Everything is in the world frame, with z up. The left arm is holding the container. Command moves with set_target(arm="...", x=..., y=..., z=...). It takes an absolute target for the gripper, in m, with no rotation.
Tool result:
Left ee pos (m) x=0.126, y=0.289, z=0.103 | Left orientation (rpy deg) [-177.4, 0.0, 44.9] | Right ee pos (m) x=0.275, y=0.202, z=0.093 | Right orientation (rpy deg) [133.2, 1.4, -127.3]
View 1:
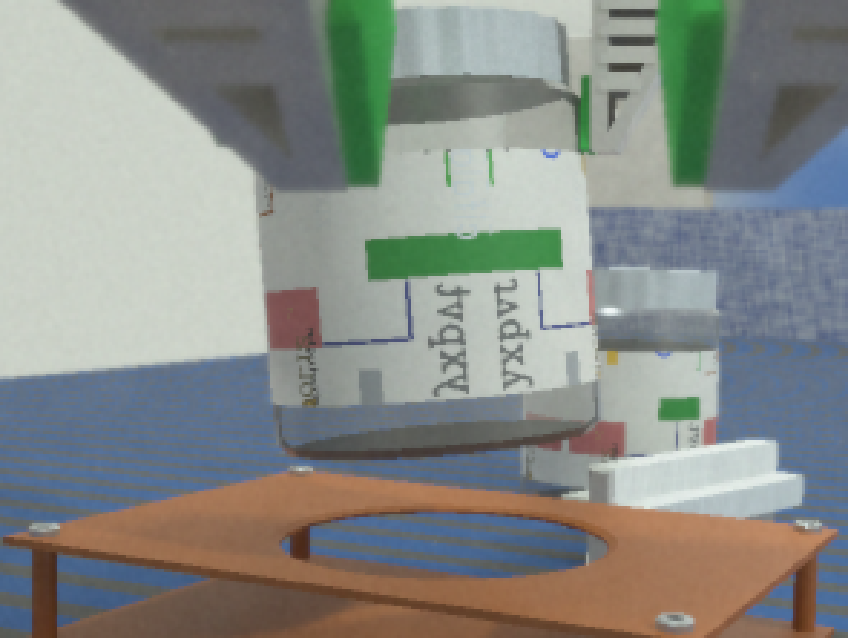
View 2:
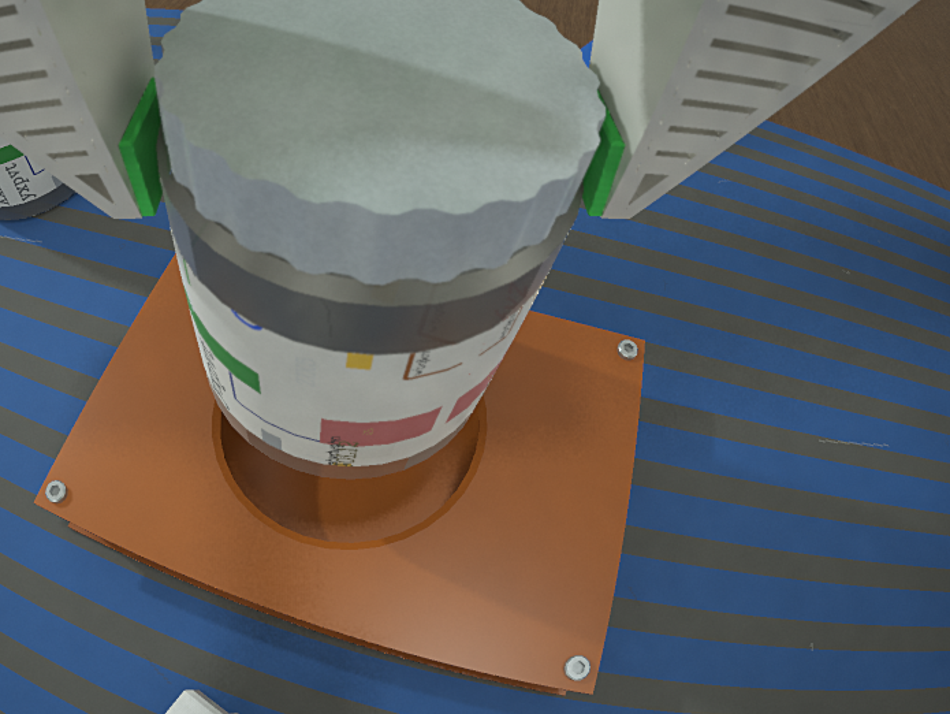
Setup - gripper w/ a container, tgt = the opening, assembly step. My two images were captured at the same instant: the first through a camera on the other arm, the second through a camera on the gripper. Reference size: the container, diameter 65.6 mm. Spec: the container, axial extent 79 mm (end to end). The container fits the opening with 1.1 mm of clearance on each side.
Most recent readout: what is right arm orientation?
[133.2, 1.4, -127.3]

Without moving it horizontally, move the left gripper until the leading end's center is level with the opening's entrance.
set_target(arm="left", x=0.126, y=0.289, z=0.081)
